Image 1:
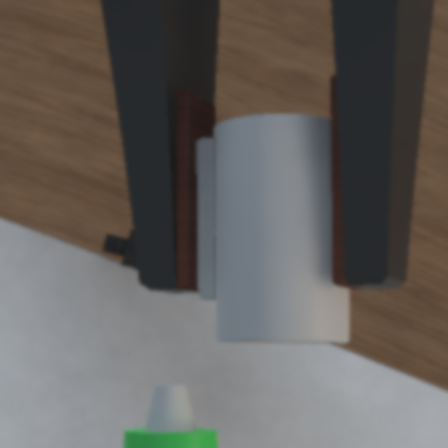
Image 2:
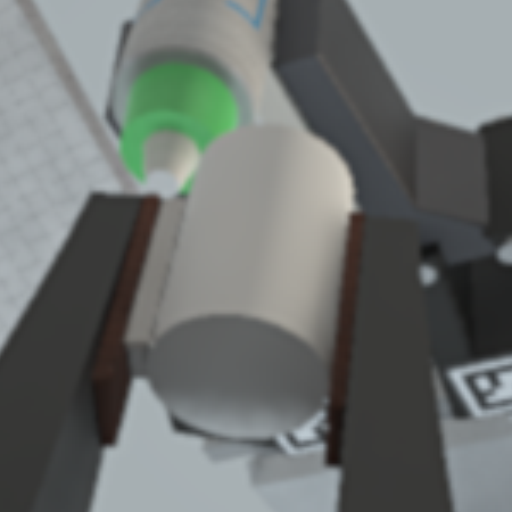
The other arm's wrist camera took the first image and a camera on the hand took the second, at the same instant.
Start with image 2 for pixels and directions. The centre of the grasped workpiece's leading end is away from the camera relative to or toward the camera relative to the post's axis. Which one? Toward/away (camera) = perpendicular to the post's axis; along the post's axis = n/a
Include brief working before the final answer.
Image 2: leading end at [273, 186], post at [162, 184]
Image 1: leading end at [282, 342], post at [170, 385]
Let g be the gap along the axis, d the offset away from image 2's camera, and s the offset to the right in image 2
s ≈ 12.9 mm
In image 2 it looks -3.3 mm out along the axis: 0.65 g + 0.76 d - 0.05 s = -3.3
In image 1 it looks 6.0 mm out along the axis: 1.0 g - 0.02 d - 0.01 s = 6.0
Solving: g = 6.0 mm, d = -8.6 mm
So: Toward

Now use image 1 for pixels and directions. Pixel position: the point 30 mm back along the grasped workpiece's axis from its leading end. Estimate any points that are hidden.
[280, 129]

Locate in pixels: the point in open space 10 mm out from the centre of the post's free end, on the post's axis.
[170, 313]

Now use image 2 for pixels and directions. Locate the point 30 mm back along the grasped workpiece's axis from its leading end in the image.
[237, 377]

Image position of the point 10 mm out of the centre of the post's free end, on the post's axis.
[147, 238]

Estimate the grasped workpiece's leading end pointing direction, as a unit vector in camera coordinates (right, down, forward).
[0.08, -0.70, 0.71]

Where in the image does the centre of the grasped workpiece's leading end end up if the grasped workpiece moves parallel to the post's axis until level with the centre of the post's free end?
[279, 154]

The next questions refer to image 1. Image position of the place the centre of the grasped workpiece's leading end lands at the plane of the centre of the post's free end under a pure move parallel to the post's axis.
[282, 385]

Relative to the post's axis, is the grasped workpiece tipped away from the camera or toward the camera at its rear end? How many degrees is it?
0°
